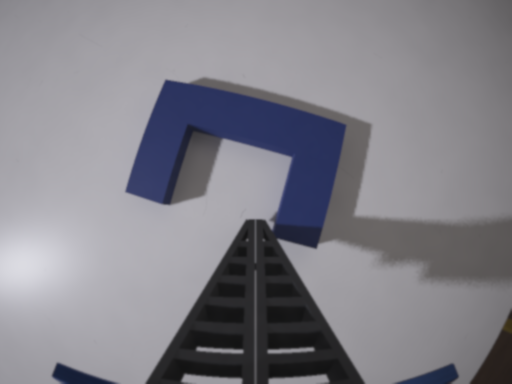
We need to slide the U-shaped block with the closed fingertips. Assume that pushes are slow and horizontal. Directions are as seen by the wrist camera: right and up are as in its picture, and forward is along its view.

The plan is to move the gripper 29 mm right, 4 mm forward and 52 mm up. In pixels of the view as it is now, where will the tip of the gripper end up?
(312, 119)

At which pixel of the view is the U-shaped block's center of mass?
(238, 146)

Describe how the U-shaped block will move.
It slides, and turns counterclockwise by about 25° (seen from above).
